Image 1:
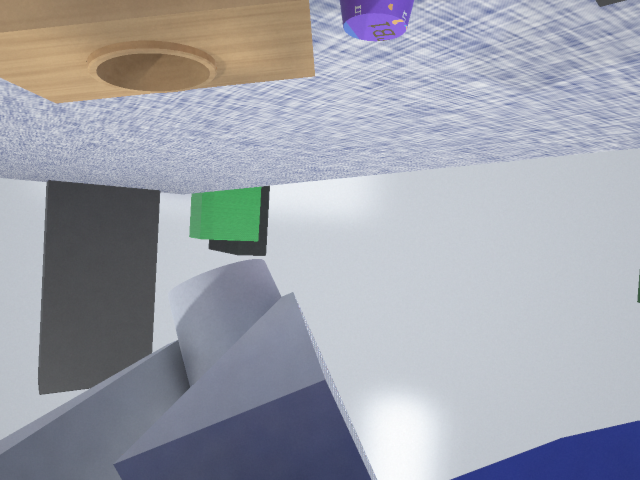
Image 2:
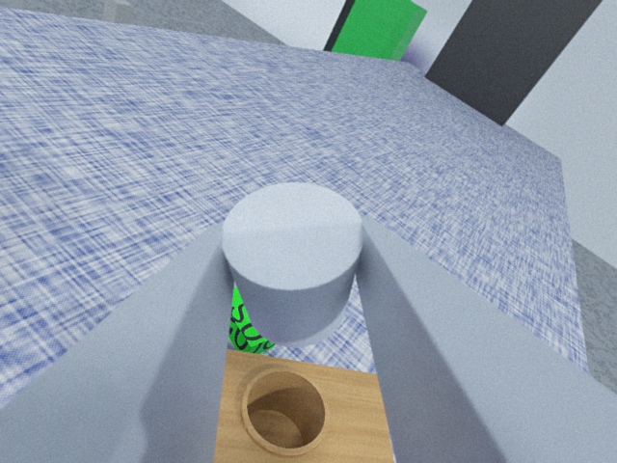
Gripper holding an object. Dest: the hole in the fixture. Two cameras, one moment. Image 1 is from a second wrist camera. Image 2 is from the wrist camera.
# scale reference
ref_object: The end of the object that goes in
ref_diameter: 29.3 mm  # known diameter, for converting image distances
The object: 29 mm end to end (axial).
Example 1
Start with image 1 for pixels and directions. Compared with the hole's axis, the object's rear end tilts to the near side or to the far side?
near side

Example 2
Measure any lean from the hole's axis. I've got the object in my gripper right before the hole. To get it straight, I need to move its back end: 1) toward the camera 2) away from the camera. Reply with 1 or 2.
2

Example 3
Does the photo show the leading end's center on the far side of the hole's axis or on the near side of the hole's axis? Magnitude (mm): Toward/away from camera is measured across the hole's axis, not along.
7 mm to the near side

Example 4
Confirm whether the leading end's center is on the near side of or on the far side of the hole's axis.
near side

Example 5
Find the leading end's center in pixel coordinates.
(217, 278)

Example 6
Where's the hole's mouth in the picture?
(155, 74)

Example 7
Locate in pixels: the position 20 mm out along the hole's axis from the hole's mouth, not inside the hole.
(163, 146)

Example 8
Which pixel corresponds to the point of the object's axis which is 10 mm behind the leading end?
(230, 313)

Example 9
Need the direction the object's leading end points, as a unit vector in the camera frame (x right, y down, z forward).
[-0.37, -0.91, 0.19]

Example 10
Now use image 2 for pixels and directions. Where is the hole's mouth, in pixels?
(286, 406)

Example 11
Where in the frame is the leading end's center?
(296, 301)

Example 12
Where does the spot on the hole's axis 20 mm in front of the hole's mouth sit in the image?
(301, 375)

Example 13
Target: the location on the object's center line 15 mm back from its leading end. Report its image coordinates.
(294, 268)

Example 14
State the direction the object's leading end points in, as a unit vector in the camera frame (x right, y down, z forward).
[0.00, 0.66, 0.75]

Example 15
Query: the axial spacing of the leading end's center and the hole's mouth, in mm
58

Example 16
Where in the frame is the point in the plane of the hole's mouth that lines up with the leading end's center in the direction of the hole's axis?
(253, 411)

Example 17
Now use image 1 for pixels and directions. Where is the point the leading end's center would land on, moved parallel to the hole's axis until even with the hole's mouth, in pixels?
(195, 65)

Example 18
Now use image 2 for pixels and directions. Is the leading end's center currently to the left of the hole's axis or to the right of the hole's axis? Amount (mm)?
11 mm left

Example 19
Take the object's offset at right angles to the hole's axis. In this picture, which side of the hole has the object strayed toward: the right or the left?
It has strayed toward the left.
